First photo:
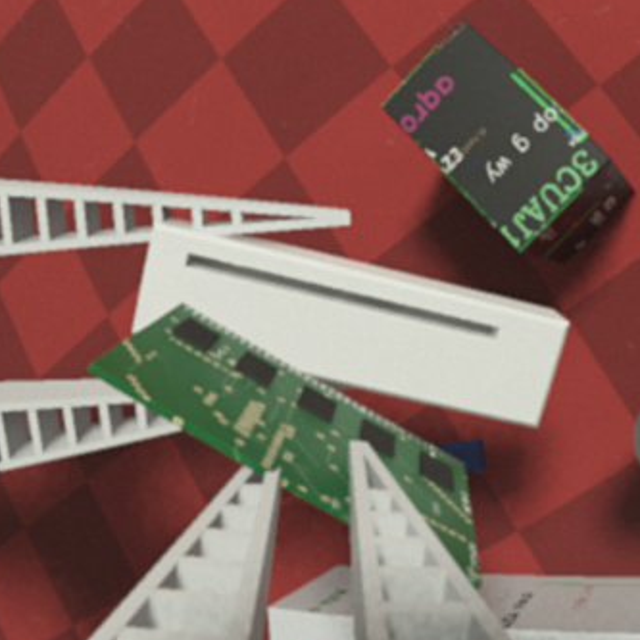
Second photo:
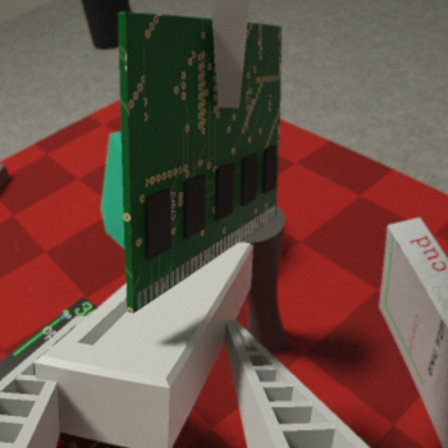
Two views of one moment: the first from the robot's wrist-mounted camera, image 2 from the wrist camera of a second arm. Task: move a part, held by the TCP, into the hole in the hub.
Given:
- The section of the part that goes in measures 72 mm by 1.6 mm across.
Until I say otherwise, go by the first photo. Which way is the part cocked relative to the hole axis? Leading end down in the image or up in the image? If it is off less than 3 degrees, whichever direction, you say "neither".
neither
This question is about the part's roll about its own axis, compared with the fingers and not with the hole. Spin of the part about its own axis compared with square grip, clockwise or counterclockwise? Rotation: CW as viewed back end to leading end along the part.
clockwise
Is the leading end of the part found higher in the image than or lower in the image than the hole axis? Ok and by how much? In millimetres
lower, 18 mm
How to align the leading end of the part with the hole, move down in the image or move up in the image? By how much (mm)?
up, 18 mm
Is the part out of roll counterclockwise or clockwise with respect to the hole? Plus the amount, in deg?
clockwise, 16 degrees
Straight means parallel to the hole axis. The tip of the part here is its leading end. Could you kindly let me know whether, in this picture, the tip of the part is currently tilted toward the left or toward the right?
The tip is tilted toward the right.
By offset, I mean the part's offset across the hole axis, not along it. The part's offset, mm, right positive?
-5 mm
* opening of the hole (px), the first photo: (344, 297)
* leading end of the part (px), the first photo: (322, 387)
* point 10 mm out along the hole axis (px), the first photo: (344, 306)
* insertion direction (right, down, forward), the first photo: [0.03, -0.18, 0.98]
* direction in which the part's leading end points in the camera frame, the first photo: [0.12, -0.16, 0.98]
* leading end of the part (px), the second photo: (217, 254)
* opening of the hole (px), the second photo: (145, 286)
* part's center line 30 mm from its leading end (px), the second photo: (220, 131)
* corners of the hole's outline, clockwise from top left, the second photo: (78, 342), (178, 249), (187, 250), (92, 344)
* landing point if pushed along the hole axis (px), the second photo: (216, 295)
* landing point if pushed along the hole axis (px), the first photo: (322, 374)
